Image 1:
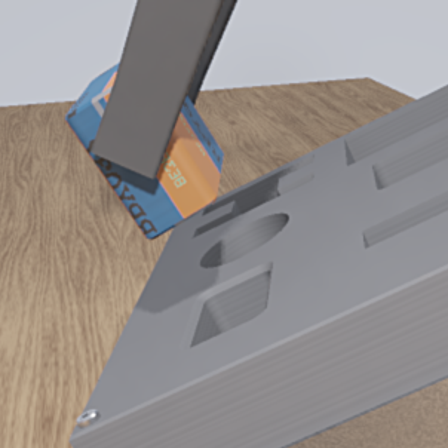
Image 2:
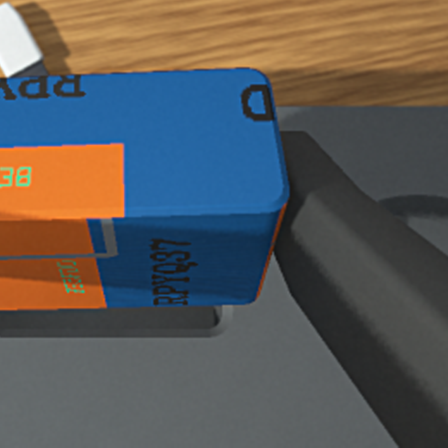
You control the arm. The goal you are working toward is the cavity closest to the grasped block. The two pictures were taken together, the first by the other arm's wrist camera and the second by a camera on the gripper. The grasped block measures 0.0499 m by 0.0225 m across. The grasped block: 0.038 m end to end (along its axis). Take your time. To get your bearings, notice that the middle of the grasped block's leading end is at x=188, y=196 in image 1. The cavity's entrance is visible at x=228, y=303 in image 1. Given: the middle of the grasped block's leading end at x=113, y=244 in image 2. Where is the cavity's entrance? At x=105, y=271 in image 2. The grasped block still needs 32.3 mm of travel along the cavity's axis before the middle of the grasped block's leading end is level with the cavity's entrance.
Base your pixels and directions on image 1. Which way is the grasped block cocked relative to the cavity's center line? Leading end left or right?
Right
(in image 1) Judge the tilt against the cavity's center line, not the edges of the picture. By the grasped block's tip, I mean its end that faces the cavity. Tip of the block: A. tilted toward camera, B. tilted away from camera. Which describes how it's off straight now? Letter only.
B
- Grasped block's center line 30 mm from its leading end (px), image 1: x=127, y=103
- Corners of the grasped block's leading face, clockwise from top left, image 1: x=165, y=191, x=223, y=155, x=215, y=202, x=150, y=242
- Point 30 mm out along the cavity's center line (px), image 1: x=179, y=211
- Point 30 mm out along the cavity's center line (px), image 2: x=105, y=227
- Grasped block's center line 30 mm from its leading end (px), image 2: x=100, y=165
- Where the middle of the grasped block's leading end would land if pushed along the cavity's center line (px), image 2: x=112, y=289
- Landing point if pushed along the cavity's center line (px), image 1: x=240, y=296
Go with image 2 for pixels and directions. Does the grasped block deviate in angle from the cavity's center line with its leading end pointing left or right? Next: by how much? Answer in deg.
Right, 4 degrees
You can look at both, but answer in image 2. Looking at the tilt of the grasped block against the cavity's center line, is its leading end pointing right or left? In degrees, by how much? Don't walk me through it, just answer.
Right, 4 degrees
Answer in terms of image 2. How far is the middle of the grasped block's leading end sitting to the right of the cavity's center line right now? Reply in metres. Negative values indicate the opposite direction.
+0.0014
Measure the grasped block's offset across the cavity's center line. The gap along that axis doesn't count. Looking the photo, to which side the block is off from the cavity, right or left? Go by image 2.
Right
